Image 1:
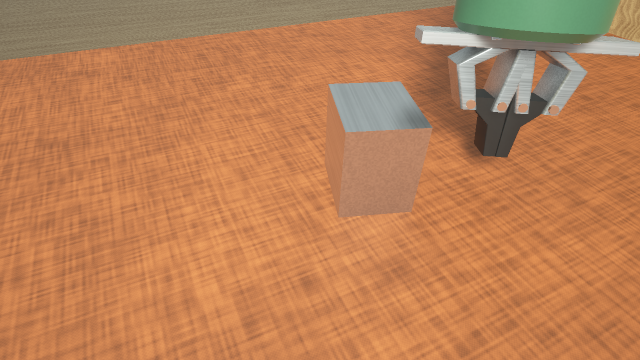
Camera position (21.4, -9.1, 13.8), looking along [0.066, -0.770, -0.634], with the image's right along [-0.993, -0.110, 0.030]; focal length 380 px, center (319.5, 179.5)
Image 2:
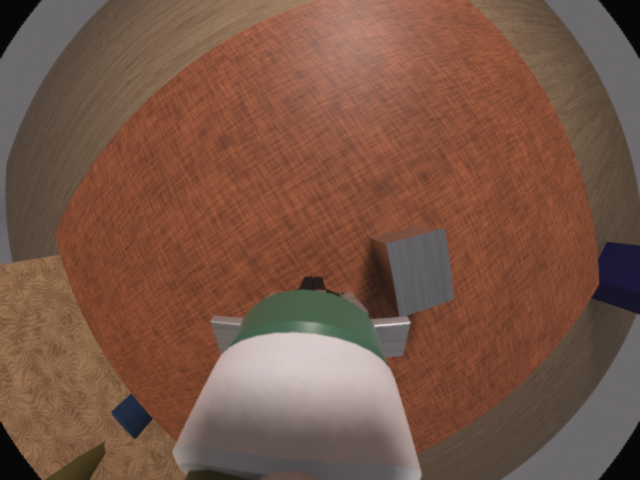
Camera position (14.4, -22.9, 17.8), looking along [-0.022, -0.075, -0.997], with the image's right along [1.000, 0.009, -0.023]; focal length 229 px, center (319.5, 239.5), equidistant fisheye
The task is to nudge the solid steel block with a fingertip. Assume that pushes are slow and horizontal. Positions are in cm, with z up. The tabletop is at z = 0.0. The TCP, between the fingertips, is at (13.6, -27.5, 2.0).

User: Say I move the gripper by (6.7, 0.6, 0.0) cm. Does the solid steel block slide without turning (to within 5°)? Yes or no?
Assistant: No
